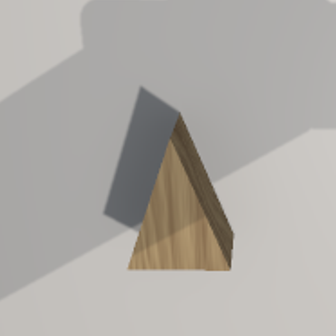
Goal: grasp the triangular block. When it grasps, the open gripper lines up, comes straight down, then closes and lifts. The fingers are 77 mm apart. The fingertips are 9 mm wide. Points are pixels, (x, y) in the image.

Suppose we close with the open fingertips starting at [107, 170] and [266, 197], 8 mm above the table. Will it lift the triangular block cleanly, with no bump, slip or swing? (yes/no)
yes
